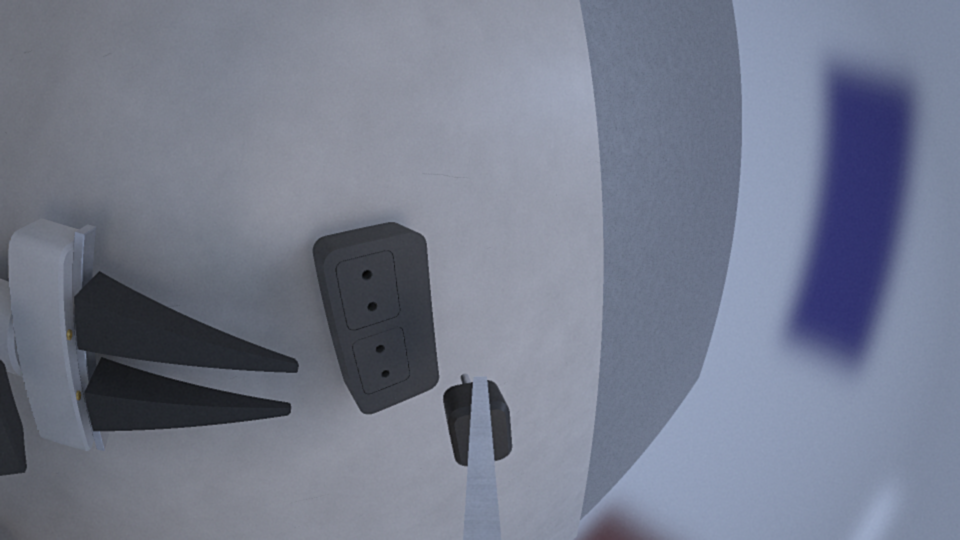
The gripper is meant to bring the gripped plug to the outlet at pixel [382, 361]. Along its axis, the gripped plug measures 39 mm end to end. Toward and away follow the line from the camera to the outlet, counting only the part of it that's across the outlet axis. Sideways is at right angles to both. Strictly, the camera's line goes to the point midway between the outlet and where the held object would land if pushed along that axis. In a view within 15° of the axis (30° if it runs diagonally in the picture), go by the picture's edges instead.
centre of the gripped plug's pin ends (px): [466, 392]
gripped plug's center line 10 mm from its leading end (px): [470, 403]
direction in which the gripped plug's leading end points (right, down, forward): [-0.20, -0.19, 0.96]
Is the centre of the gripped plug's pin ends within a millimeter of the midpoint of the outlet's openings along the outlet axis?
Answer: no
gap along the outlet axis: 55 mm
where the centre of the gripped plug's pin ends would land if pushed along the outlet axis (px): [416, 344]
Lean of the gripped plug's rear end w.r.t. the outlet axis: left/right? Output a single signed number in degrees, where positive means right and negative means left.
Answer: -16.7
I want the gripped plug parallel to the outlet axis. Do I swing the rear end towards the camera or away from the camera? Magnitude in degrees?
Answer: away, 20.8°
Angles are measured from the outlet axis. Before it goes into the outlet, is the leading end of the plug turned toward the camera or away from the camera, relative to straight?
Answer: away
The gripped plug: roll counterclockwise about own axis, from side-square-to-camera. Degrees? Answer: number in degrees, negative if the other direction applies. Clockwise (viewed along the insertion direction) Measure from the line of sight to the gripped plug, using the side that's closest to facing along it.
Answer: -8.8
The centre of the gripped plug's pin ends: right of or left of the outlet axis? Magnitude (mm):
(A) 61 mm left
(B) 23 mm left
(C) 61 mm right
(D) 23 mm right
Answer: D
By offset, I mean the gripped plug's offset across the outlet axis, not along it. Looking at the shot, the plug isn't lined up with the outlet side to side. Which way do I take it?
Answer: Left
